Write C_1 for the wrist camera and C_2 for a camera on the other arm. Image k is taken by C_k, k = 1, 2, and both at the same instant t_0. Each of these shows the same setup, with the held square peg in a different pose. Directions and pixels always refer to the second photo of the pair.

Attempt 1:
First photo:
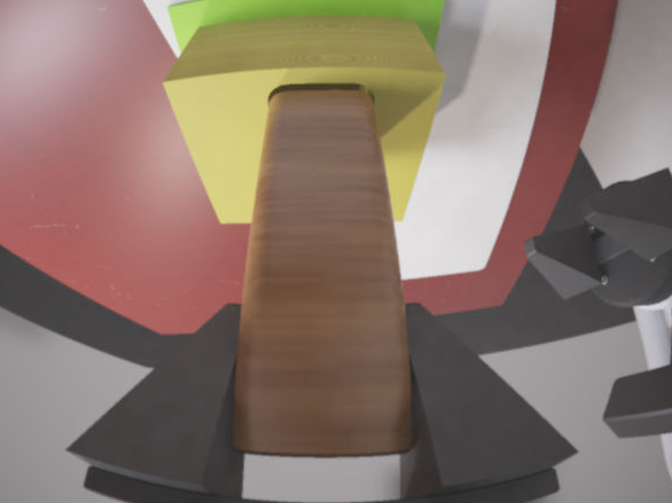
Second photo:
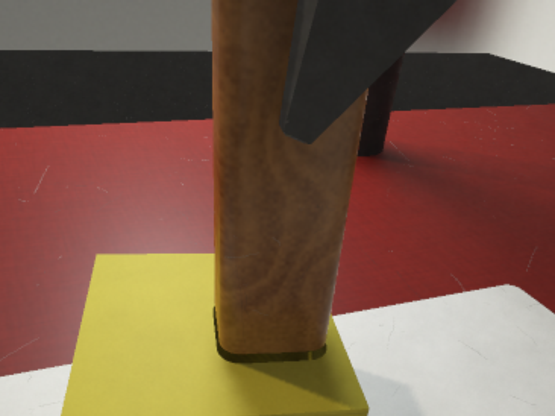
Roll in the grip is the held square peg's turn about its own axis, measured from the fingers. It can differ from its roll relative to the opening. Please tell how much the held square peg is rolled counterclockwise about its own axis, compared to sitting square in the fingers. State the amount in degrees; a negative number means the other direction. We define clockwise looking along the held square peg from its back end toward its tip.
0
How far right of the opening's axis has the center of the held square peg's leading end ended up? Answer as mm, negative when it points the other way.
0.0
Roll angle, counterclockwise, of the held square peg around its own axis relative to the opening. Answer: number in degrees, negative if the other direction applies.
0
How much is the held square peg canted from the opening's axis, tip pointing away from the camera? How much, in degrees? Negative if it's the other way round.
0
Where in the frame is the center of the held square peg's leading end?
(268, 321)
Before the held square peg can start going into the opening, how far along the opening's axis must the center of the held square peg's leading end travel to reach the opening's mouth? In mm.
2.8 mm

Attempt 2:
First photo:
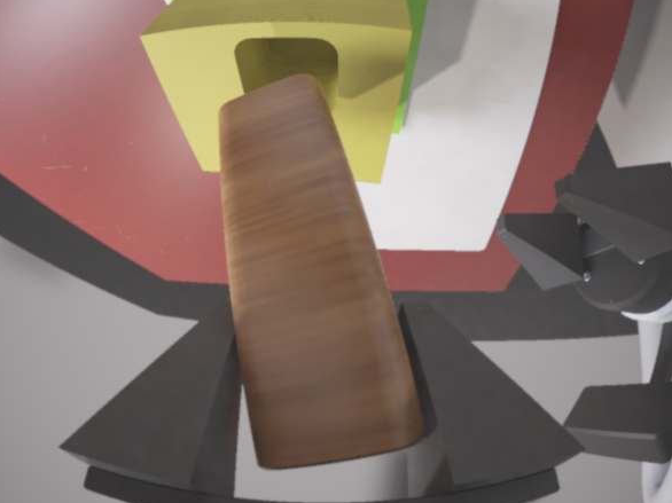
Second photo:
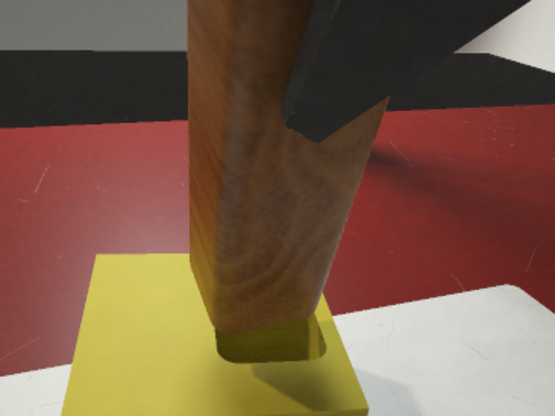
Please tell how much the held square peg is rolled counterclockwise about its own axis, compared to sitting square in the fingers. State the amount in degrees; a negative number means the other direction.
14
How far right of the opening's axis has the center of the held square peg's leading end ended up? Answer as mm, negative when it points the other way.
-6.6
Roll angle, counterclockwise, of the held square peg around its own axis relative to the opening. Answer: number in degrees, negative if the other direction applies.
13
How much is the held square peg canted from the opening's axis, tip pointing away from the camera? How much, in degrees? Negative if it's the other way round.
19
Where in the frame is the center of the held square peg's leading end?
(253, 284)
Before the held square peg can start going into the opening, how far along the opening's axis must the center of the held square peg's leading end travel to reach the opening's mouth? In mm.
20.0 mm

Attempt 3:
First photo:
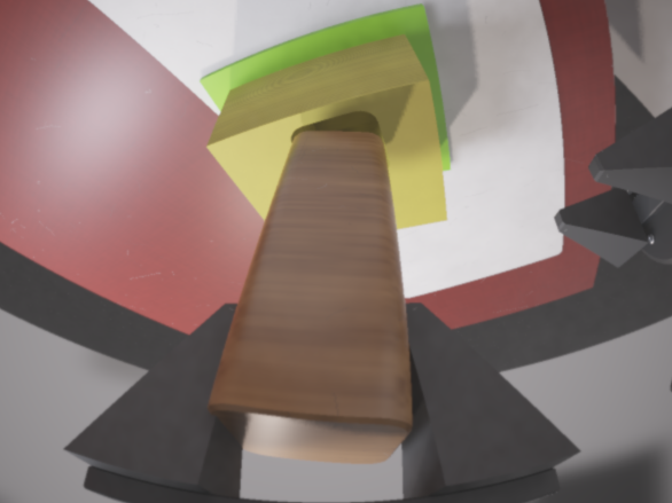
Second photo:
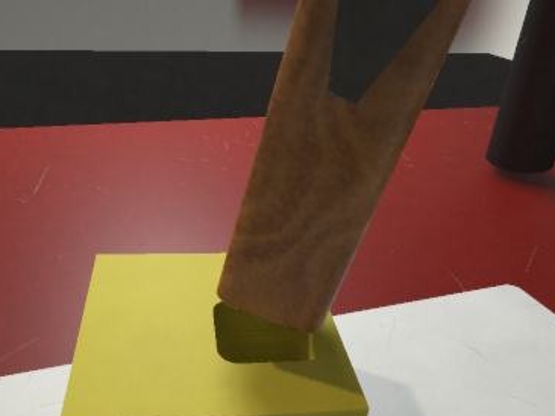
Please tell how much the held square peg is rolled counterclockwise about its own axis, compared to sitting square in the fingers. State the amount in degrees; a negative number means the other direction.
1
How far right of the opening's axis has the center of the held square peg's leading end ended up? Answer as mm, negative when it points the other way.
1.4
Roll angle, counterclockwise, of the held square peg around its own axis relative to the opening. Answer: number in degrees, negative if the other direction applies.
-18
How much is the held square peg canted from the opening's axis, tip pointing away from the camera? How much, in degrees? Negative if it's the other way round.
-2
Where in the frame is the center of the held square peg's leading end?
(274, 293)
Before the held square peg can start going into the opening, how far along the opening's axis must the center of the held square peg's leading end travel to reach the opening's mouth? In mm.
14.7 mm

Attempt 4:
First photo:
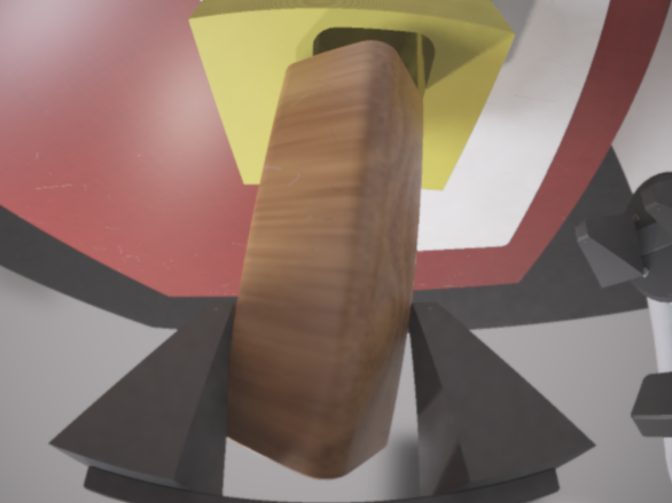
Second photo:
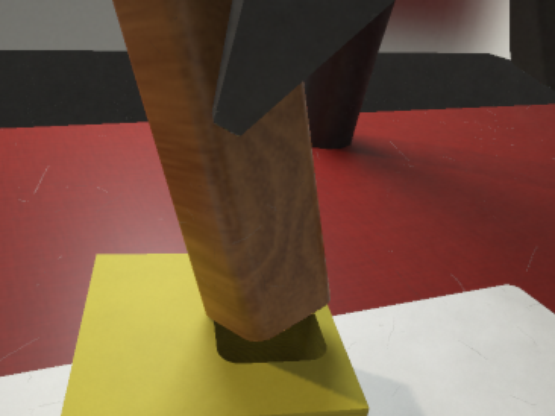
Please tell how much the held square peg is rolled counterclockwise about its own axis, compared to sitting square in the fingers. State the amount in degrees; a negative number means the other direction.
31
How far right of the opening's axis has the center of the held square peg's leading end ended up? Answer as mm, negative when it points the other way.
-0.8
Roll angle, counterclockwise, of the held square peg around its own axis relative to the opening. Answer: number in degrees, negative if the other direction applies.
30
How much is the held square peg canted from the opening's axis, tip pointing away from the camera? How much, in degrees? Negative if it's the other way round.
-4
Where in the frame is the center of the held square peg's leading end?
(267, 306)
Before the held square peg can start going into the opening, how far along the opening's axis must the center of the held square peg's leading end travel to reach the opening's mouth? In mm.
6.1 mm

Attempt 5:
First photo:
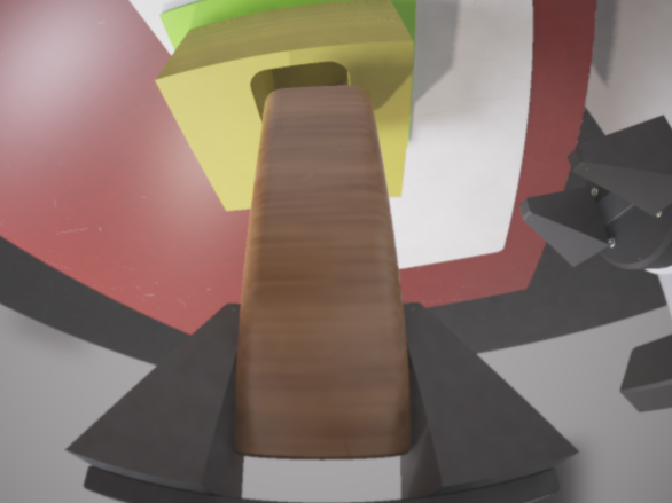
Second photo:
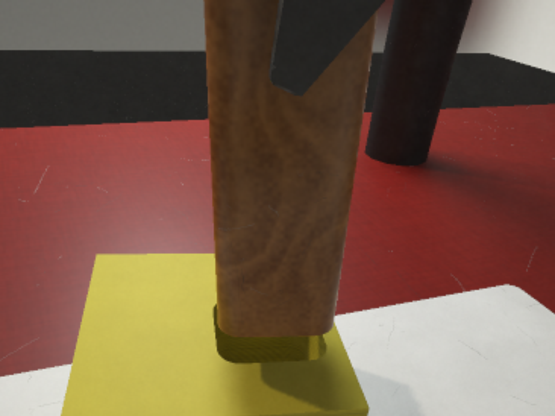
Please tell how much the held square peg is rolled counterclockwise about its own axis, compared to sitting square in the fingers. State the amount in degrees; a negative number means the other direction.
2
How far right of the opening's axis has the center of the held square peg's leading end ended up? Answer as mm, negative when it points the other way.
1.4
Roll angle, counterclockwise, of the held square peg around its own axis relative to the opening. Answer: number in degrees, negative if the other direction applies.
-4
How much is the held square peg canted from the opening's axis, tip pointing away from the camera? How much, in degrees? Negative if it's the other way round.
1
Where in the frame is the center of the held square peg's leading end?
(273, 304)
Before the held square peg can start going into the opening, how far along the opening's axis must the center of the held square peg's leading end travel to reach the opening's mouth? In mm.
15.6 mm

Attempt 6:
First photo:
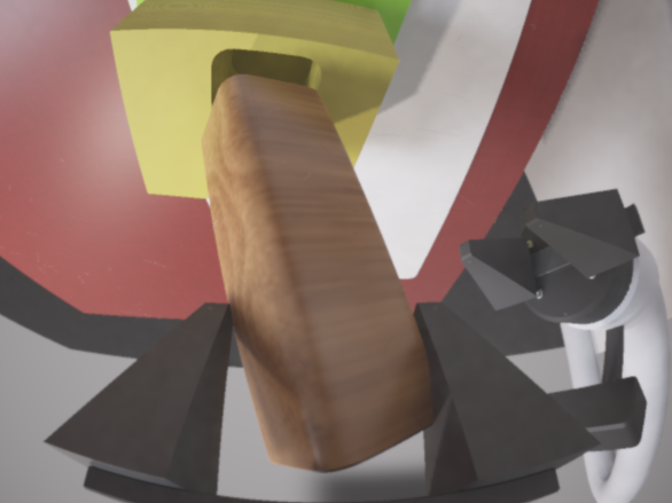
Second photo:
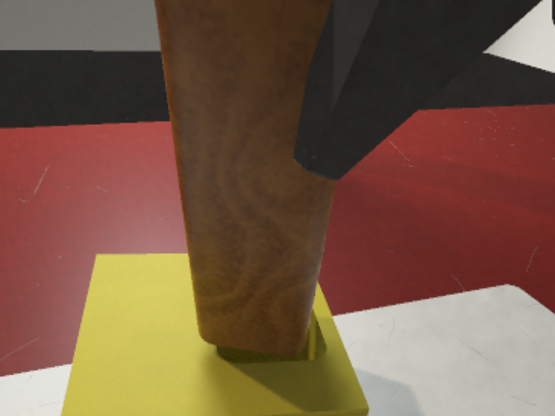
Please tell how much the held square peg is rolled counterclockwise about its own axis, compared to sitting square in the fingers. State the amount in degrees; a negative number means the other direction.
-30
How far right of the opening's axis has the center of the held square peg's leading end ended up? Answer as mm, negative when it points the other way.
-4.3
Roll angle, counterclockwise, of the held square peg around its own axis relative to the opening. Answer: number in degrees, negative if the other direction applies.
-16
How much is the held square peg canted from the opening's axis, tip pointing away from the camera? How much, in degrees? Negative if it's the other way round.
18
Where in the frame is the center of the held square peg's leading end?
(257, 308)
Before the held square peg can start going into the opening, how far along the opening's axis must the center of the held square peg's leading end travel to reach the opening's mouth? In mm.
9.3 mm
